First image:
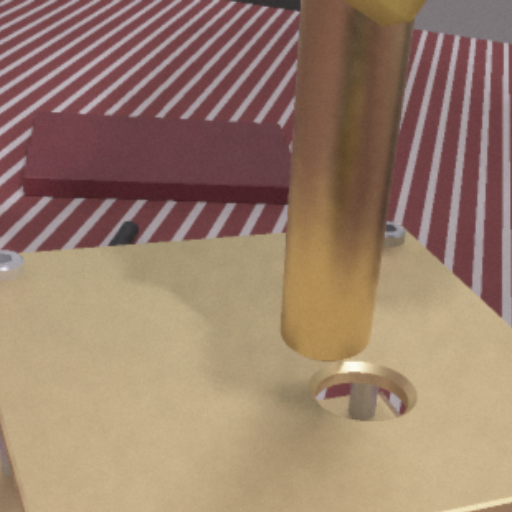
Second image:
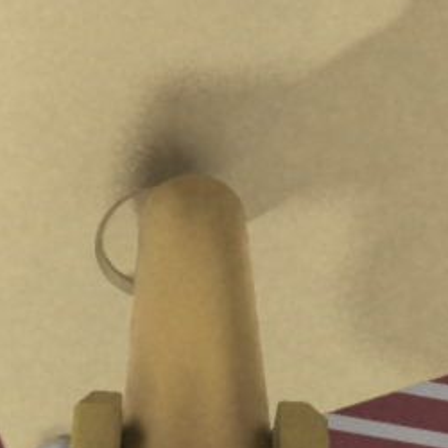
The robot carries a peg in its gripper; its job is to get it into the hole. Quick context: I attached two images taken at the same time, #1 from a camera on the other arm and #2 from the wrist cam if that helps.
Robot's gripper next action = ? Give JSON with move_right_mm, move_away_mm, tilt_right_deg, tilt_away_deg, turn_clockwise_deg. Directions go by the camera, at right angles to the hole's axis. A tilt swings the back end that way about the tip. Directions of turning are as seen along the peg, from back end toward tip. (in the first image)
{"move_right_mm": 5.5, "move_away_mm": -2.1, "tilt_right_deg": 0, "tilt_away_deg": 9, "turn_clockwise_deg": 0}
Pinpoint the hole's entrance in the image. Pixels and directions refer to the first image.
[363, 390]
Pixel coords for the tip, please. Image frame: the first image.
[325, 336]
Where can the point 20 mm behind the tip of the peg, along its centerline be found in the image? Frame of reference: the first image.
[339, 195]
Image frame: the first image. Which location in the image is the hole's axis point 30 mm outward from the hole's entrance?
[395, 160]
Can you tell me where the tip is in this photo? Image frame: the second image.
[193, 221]
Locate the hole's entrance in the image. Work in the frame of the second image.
[156, 243]
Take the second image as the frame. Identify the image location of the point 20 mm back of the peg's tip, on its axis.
[194, 302]
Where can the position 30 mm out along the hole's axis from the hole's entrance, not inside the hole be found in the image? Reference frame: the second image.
[199, 381]
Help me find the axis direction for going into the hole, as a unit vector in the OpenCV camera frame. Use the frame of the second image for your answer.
[-0.10, -0.40, 0.91]
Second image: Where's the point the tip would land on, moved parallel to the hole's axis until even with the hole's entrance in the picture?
[184, 200]
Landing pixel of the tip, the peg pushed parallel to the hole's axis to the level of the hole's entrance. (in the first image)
[320, 375]
